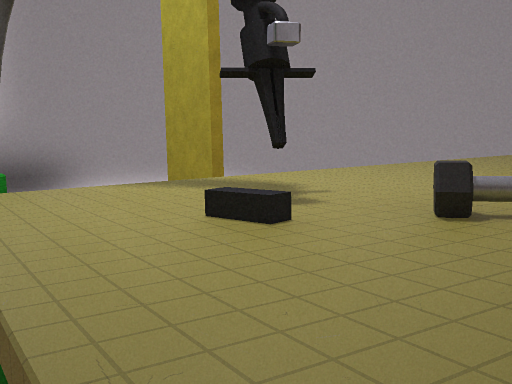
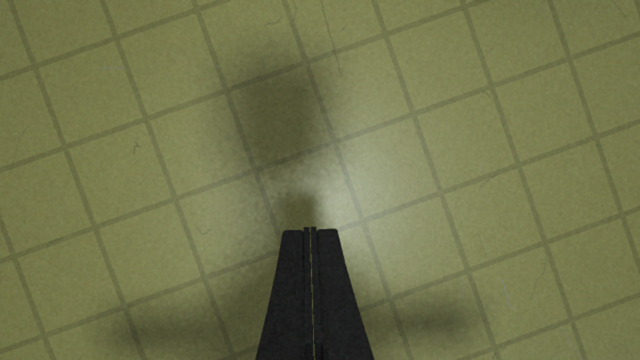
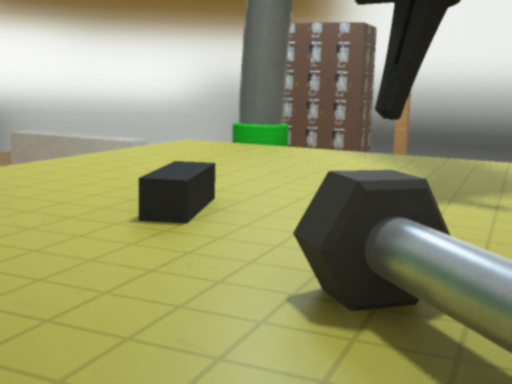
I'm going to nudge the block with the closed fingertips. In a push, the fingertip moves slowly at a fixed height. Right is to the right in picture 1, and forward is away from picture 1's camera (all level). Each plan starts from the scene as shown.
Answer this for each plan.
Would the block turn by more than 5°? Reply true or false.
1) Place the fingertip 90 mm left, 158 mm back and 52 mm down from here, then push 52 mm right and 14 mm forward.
true
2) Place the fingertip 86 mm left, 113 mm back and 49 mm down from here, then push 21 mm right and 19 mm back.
false
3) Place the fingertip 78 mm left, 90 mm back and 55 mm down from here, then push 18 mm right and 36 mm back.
false
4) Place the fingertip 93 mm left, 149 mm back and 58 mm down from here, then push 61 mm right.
true
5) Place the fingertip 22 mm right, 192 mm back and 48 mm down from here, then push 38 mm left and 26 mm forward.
false
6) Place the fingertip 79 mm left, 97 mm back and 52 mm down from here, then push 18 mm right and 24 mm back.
false
